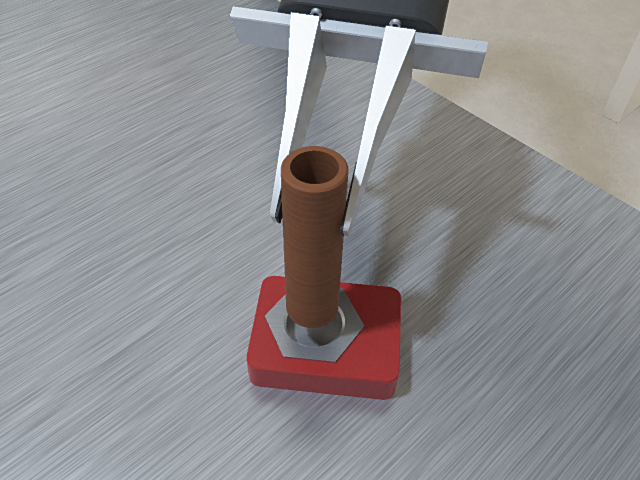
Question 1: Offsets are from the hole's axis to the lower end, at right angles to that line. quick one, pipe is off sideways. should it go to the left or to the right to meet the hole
to the right
